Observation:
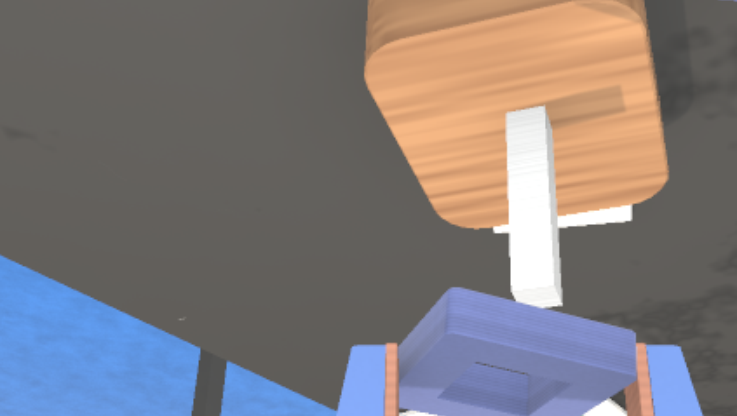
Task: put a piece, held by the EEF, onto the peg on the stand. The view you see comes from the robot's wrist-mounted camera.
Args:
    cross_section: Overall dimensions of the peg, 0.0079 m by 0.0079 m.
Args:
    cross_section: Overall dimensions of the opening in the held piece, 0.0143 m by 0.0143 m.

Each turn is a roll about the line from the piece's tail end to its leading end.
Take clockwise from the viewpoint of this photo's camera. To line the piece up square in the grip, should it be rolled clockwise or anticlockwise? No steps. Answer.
Anticlockwise
